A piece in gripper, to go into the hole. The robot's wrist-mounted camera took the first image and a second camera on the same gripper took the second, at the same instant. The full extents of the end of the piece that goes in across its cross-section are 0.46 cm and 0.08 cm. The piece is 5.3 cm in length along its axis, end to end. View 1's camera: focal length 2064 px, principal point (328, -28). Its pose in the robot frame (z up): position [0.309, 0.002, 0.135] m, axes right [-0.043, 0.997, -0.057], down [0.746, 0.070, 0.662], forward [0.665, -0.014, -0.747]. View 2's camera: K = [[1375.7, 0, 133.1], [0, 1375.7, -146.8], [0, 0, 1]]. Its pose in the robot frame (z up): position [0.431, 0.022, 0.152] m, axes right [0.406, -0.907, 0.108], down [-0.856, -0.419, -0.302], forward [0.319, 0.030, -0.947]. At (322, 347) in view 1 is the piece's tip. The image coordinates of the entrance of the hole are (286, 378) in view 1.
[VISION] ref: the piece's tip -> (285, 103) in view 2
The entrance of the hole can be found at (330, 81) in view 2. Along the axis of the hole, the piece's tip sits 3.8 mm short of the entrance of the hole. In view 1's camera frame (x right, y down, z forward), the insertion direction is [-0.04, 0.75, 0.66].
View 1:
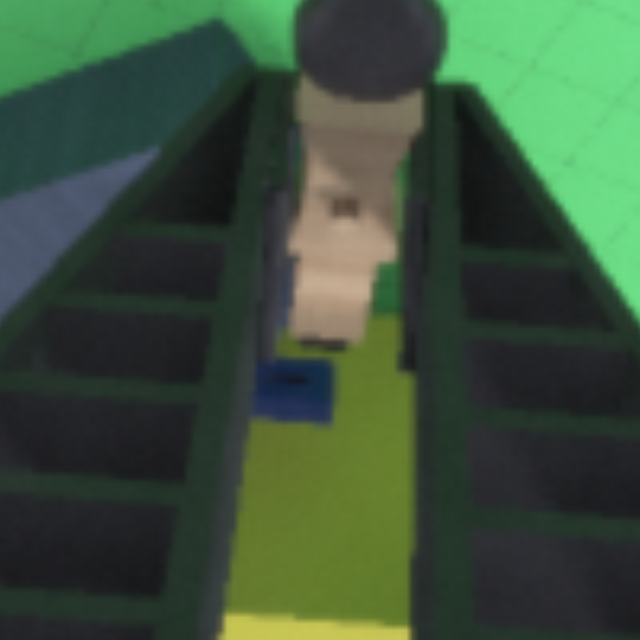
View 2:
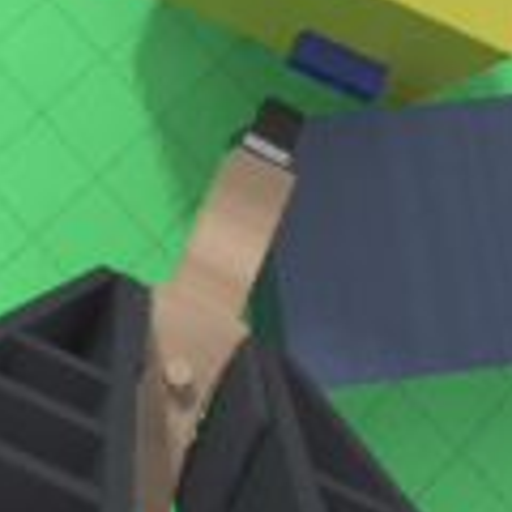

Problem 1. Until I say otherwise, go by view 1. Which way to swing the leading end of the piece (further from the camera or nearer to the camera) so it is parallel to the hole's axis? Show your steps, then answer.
If it were straight, the piece would be seen about 38° from end-on
It's seen about 30° from end-on
Its tail end leans 38 - 30 = 8° nearer to the camera, so its leading end points further from the camera
Answer: Nearer
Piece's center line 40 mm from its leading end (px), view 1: (361, 88)
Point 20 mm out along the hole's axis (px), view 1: (293, 235)
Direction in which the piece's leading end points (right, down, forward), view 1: [-0.08, 0.63, 0.77]
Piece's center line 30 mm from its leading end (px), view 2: (160, 395)
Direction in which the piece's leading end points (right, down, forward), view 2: [0.42, -0.78, 0.46]
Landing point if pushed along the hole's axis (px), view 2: (299, 69)
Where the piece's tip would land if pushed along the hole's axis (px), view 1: (320, 373)
